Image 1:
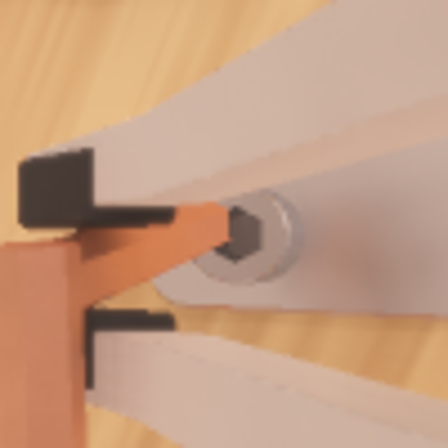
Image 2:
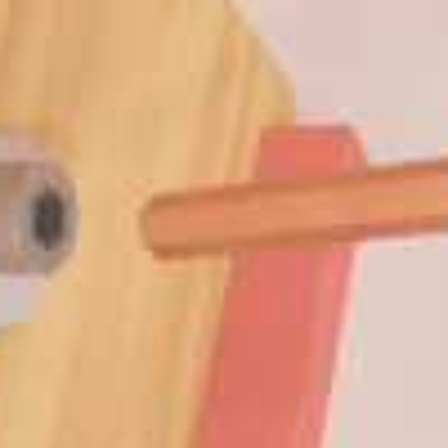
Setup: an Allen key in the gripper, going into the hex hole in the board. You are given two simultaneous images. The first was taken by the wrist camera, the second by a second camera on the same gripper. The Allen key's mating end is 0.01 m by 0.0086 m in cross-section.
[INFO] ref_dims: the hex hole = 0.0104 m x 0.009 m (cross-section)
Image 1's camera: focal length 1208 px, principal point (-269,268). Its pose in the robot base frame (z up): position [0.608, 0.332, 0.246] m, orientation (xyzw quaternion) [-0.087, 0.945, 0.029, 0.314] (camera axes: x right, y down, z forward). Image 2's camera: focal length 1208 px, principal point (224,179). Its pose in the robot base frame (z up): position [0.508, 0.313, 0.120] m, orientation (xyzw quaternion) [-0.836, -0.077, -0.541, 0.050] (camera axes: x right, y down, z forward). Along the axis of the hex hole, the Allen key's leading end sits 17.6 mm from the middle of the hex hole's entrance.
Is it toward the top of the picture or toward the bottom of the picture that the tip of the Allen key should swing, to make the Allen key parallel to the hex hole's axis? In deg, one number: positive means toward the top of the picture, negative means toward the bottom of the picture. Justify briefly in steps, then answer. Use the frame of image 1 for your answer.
Tip at (202,224)
50 mm back along its center line: (116,257)
If it were straight, that would be at (96,214)
The difference has a component of 43.9 px toward the bottom of the picture
At about 7.45 px/mm, that's 43.9 / 7.45 = 5.9 mm
Its back end leans asin(5.9 / 50) = 7° that way, so its tip points toward the top of the picture
Answer: -7
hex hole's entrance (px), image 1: (235,234)
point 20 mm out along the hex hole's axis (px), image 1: (203,232)
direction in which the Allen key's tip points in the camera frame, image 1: [0.55, -0.12, 0.83]
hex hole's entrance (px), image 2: (49,218)
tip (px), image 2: (153,228)
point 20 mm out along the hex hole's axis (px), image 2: (165,220)
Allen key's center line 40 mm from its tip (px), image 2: (409,199)
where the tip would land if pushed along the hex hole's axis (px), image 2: (52,226)
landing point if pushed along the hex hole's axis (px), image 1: (230,227)
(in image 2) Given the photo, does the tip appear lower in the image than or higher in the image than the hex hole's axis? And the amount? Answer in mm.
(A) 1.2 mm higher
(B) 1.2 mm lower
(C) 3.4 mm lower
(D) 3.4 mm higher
B
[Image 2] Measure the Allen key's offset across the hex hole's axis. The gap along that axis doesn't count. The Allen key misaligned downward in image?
Yes
